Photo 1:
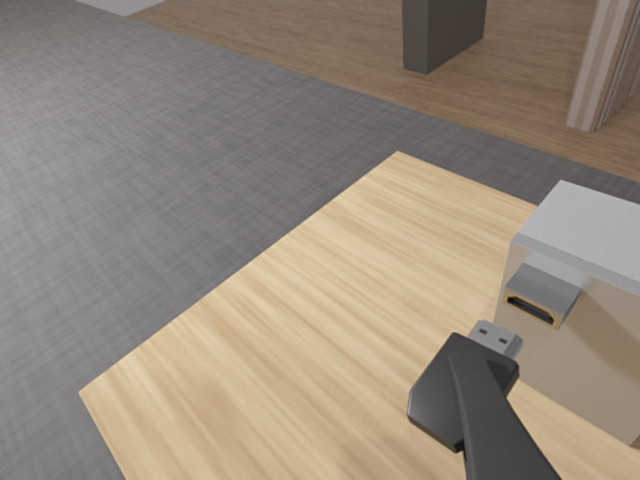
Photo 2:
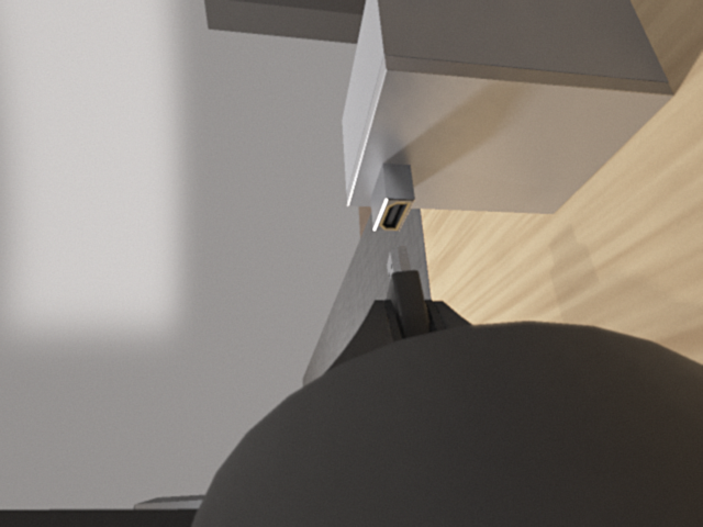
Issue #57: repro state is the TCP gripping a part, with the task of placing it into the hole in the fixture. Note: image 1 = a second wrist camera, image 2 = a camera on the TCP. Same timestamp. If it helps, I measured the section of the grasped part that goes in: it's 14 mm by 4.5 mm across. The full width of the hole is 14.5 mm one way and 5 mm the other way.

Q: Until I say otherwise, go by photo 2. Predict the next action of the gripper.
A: Swing the part's back end 4° left, pivoting on its tip. Twist it 8° clockwise, as seen from its back end. Move the part 0.6 mm right and 3.3 mm toward the camera. Then guide it straight in.
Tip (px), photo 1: (500, 330)
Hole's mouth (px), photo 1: (530, 308)
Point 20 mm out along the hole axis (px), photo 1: (497, 354)
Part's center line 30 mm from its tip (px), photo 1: (446, 409)
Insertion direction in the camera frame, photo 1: [0.68, -0.59, 0.44]
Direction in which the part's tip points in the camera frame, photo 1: [0.66, -0.64, 0.40]
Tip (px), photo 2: (395, 257)
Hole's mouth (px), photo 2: (393, 216)
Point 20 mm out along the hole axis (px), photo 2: (399, 277)
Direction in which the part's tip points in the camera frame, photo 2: [-0.12, -0.89, 0.44]
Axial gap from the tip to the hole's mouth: 12.0 mm
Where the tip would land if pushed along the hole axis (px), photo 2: (392, 222)
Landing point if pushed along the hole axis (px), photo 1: (519, 304)
